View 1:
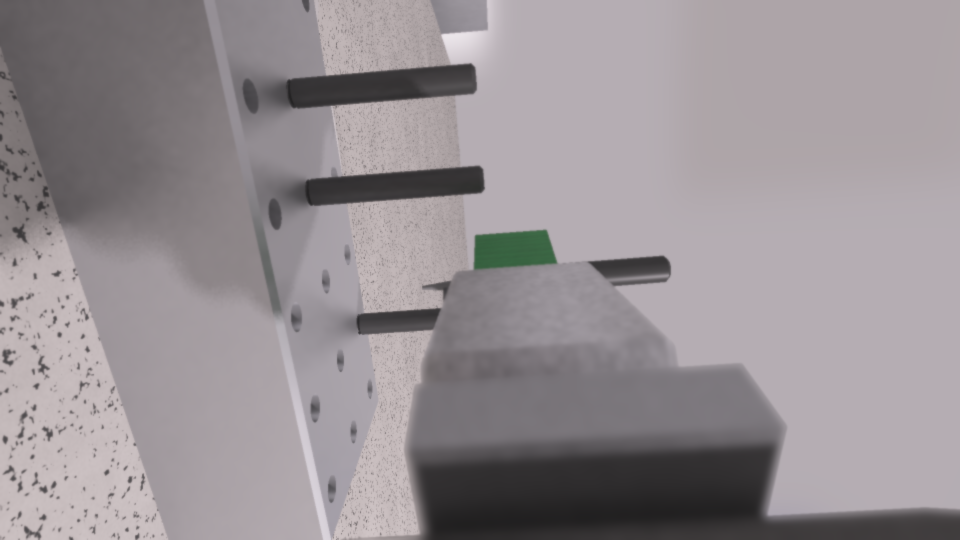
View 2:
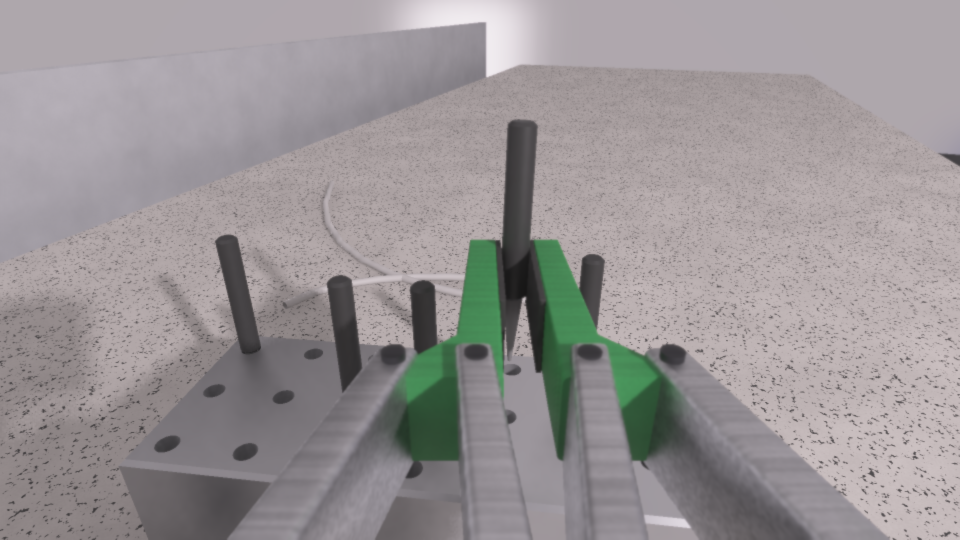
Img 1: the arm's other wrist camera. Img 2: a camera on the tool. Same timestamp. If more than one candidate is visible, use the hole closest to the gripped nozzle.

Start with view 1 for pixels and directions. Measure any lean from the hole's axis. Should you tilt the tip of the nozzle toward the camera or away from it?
away
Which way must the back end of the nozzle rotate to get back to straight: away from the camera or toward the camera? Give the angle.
Toward the camera, 4°
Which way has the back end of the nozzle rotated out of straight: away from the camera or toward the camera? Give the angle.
Away from the camera, 4°
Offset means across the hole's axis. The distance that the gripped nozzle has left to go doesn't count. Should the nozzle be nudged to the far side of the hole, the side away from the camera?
Yes
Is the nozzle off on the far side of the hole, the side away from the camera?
No
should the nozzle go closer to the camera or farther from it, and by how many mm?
farther from the camera, 7.3 mm
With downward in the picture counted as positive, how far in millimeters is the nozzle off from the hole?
+4.0 mm
